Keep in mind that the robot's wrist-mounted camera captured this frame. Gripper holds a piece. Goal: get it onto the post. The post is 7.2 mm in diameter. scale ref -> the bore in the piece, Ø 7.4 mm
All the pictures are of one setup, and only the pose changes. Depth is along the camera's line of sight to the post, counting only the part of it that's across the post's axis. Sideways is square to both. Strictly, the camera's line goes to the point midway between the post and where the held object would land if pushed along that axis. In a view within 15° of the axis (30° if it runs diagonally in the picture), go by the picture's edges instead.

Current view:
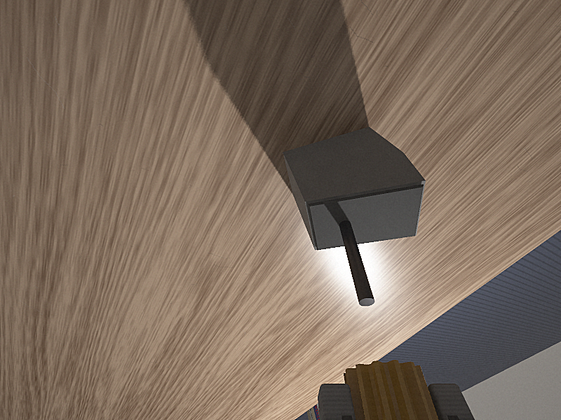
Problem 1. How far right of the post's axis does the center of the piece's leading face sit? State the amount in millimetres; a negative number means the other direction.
-1.8
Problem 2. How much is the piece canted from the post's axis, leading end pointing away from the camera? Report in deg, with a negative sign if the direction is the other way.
-4
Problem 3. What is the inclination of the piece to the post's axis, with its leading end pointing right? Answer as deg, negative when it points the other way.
2
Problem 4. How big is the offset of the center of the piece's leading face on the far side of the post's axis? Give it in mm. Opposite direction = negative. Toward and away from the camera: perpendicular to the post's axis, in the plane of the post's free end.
0.0
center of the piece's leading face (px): (381, 371)
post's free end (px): (366, 302)
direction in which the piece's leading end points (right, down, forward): [0.00, -0.70, 0.71]

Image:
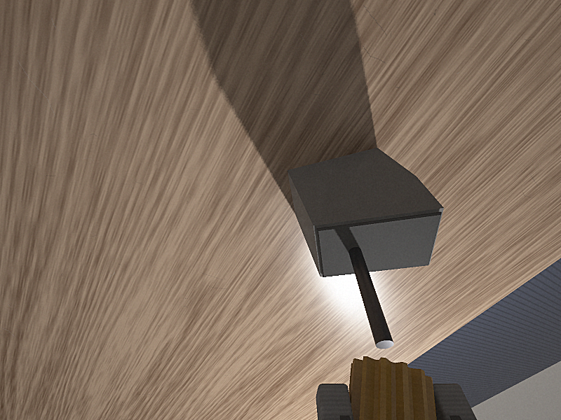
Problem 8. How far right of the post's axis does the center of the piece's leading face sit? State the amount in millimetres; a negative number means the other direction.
-1.4
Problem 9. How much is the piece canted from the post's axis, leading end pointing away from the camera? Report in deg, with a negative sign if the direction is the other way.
-2
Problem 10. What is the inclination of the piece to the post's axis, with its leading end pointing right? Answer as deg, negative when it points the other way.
18
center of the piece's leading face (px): (389, 371)
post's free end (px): (384, 344)
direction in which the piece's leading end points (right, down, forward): [0.28, -0.69, 0.67]

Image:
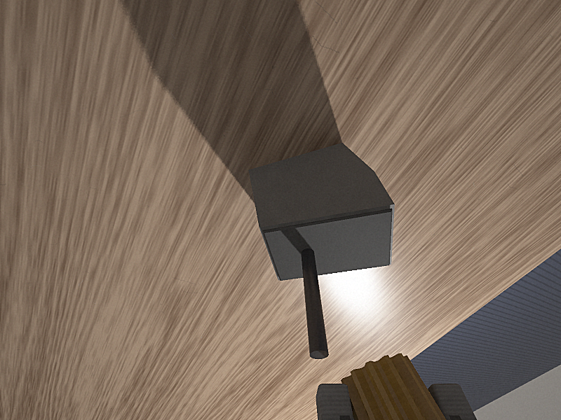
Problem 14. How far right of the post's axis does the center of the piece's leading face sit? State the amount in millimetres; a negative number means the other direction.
18.8
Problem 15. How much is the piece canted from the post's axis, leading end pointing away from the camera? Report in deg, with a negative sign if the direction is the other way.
-5
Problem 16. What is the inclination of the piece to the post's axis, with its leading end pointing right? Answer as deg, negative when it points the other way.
-14
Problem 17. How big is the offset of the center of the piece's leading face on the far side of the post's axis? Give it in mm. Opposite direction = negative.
10.4
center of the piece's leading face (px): (373, 372)
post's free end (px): (319, 354)
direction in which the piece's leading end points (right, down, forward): [-0.25, -0.60, 0.76]

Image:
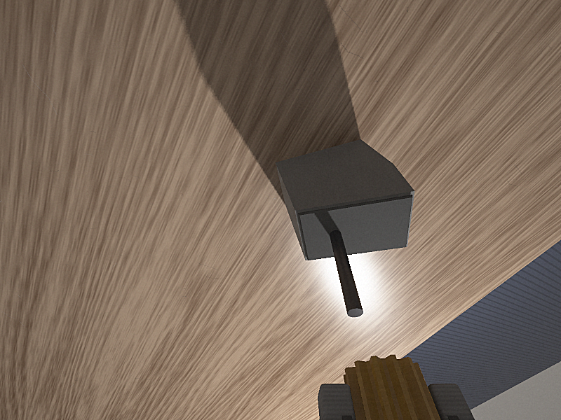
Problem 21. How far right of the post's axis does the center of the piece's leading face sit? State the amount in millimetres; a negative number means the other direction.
3.6
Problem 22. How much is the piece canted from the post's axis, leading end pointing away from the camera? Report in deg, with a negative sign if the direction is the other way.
0
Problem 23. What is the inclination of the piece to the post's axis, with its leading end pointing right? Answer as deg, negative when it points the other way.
0
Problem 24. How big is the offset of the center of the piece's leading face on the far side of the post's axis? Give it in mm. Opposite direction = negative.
3.1
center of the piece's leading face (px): (380, 371)
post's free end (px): (355, 313)
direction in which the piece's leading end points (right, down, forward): [0.00, -0.60, 0.80]

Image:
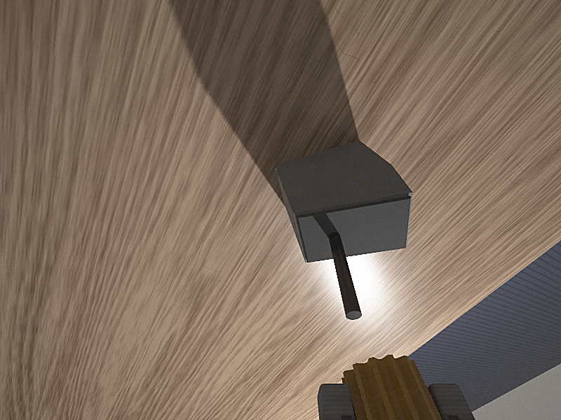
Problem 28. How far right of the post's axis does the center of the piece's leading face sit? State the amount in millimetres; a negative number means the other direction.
3.7
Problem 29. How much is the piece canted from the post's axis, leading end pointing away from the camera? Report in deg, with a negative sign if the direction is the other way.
-2
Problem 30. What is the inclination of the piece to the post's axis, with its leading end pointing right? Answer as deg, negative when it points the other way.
-4
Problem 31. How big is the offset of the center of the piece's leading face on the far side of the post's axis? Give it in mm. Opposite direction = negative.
1.7
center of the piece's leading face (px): (377, 371)
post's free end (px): (353, 315)
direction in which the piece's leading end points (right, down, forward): [-0.08, -0.60, 0.79]

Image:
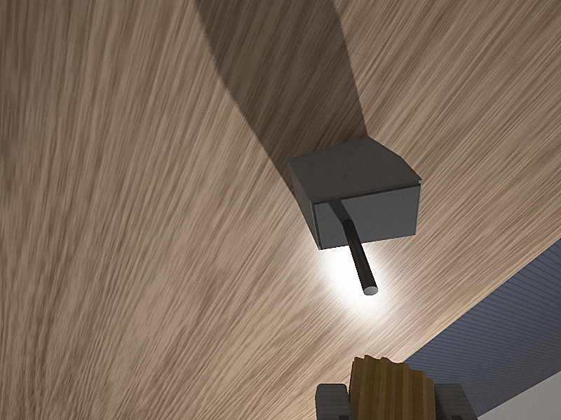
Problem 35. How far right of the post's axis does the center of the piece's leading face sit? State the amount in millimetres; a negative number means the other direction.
-2.6
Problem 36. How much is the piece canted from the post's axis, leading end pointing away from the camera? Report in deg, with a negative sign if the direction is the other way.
-2
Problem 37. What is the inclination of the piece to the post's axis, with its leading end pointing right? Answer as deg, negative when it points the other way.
22
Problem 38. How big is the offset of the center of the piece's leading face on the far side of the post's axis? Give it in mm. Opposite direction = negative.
1.5
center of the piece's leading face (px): (390, 372)
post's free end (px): (370, 291)
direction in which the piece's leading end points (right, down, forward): [0.33, -0.68, 0.65]

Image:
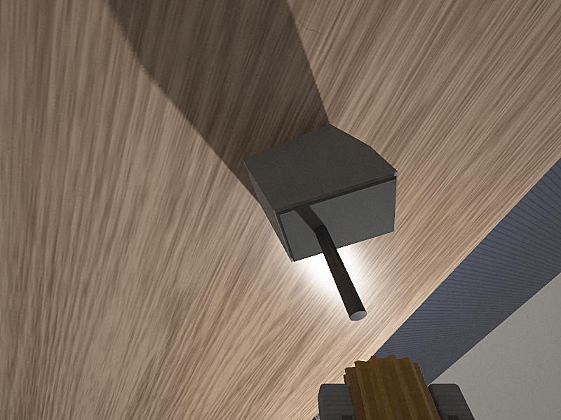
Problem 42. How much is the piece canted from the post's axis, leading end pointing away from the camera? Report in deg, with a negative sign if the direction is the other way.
5
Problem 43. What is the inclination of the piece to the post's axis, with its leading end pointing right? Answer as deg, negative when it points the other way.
9
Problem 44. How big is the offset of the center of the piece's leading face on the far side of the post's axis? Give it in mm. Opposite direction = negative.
12.4
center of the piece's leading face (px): (380, 371)
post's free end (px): (358, 316)
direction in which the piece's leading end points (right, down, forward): [0.00, -0.60, 0.80]

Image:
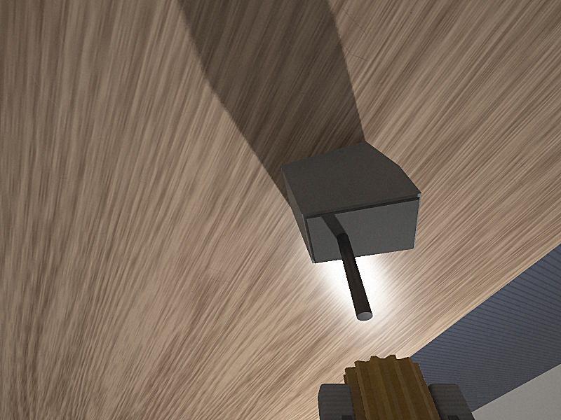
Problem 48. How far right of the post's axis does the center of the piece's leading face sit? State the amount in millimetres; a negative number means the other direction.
0.0
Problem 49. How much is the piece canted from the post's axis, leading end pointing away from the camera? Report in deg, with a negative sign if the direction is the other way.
0
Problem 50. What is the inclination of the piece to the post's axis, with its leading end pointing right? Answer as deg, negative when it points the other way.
0
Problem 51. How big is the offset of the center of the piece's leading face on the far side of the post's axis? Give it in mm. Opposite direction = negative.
0.0
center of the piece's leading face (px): (380, 371)
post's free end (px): (364, 316)
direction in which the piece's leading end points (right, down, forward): [0.00, -0.60, 0.80]
